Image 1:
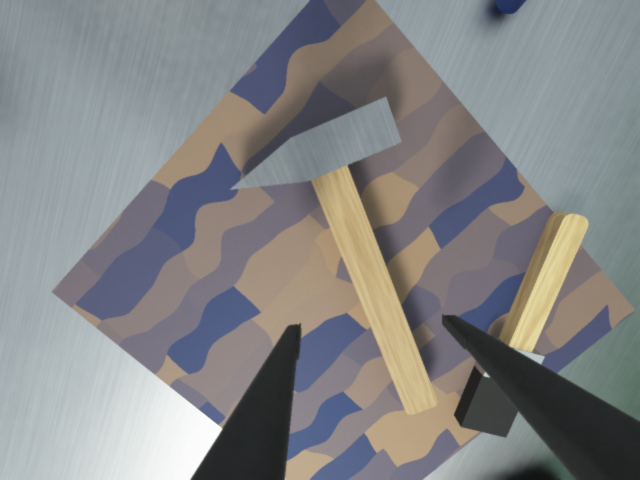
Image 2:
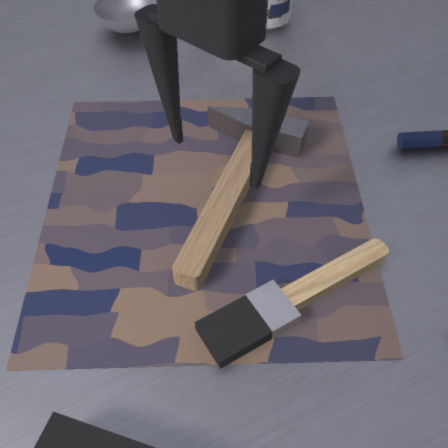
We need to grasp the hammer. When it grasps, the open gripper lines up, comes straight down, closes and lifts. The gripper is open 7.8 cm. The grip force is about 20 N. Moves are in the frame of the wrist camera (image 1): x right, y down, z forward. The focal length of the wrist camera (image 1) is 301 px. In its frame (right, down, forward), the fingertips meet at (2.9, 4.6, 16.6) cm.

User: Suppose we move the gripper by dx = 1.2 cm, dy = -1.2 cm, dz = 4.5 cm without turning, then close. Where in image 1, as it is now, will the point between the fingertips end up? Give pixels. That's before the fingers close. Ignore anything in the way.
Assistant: (377, 288)

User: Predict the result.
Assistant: It swings in the fingers, since they grip too far from its center of mass.

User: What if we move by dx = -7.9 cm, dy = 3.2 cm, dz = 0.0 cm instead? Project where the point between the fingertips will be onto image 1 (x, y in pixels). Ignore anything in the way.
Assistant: (227, 381)

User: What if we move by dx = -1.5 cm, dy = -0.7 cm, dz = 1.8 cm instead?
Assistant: (341, 303)

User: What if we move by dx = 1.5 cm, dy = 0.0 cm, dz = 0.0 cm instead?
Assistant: (397, 323)
